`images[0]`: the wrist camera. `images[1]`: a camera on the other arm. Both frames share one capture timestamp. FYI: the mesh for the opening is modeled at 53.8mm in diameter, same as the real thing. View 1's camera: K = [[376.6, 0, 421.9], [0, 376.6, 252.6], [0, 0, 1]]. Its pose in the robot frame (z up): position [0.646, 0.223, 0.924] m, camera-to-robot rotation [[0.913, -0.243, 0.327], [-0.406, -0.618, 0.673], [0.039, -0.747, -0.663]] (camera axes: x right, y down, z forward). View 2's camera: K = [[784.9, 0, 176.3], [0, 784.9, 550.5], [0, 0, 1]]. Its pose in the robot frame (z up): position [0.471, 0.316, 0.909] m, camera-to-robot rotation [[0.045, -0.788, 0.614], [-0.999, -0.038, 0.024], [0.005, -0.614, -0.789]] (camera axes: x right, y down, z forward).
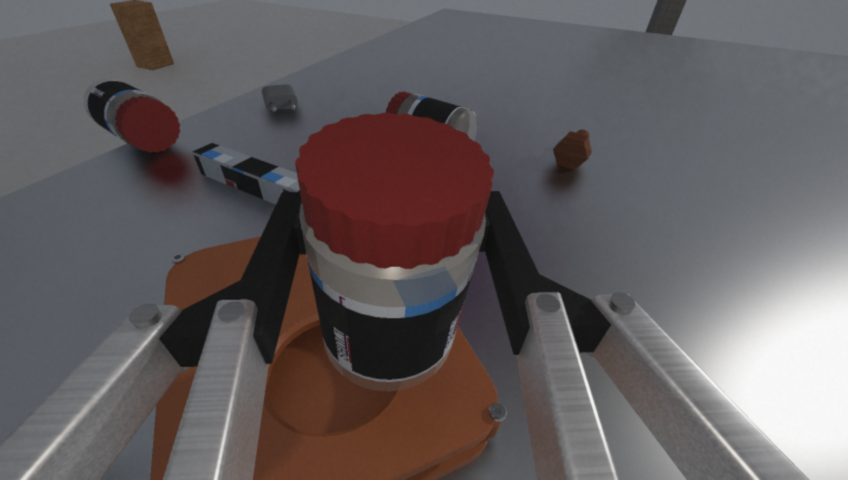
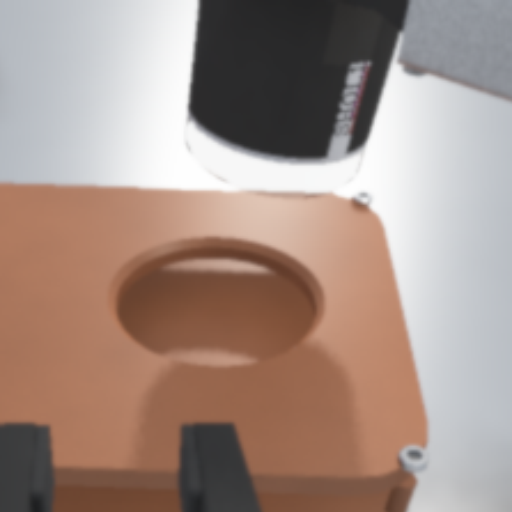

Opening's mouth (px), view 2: (216, 295)
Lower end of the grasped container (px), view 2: (271, 156)
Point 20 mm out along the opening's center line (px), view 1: (327, 335)
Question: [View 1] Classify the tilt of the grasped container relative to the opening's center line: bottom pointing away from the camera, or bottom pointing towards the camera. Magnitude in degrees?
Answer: 6° away
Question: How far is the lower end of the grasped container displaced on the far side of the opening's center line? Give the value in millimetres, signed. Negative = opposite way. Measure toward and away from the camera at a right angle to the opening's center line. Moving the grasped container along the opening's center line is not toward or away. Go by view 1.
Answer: -8.4
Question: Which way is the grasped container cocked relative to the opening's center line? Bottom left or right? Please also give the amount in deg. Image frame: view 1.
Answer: 2° left
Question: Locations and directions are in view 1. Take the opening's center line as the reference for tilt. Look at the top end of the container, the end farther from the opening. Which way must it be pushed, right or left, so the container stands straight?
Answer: Left
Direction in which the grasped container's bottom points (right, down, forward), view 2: [-0.11, 0.61, 0.78]
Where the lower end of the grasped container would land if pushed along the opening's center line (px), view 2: (261, 255)
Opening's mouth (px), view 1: (334, 364)
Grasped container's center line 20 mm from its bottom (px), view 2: (288, 69)
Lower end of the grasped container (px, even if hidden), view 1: (389, 331)
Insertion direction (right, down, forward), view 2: [0.00, 0.61, 0.79]
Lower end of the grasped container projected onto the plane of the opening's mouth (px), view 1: (390, 372)
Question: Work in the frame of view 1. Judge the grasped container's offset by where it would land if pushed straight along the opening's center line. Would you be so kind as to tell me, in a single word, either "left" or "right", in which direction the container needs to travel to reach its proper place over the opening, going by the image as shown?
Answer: left
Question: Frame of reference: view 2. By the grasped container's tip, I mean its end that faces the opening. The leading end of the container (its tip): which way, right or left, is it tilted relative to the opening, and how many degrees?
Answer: Left, 6°
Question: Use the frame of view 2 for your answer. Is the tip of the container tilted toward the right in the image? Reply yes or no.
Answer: no
